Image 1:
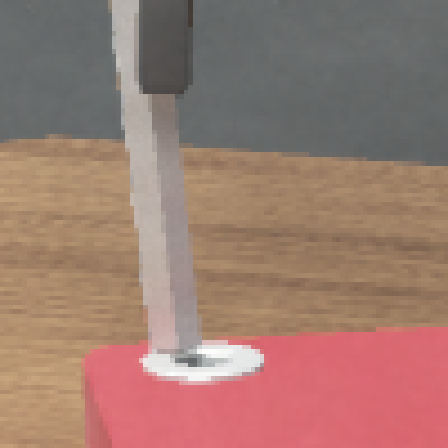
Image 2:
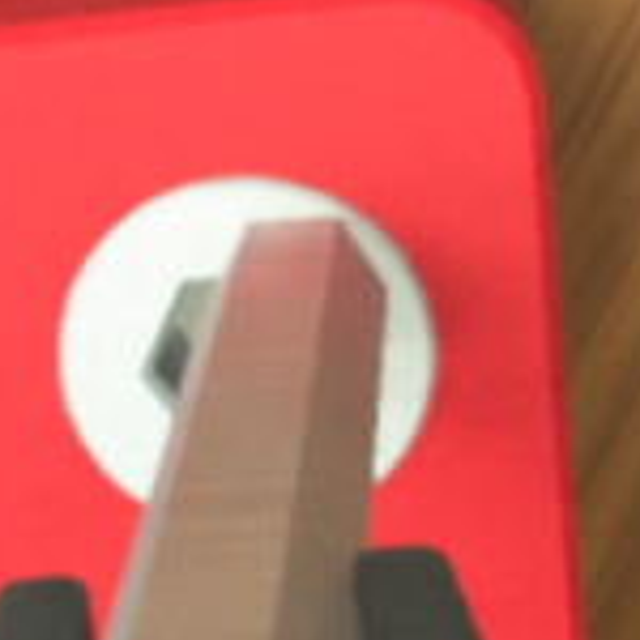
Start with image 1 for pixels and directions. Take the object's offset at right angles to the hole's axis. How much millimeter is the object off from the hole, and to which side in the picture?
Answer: 4 mm to the left

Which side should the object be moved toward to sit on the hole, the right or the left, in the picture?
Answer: right

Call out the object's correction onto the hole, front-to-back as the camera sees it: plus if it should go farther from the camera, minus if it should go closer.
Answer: -2 mm

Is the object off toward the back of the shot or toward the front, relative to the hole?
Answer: Toward the back

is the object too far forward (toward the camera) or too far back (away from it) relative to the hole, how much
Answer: too far back, 2 mm

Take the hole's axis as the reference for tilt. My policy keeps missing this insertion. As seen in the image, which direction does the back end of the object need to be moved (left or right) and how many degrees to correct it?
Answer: Right, 4 degrees

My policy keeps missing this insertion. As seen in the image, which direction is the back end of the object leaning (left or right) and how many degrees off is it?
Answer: Left, 4 degrees

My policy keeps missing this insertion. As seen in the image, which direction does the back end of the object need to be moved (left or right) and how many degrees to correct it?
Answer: Right, 4 degrees

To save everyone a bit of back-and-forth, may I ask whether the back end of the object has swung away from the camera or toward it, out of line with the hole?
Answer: Toward

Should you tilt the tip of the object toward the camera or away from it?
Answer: toward

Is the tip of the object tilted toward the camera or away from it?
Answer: away
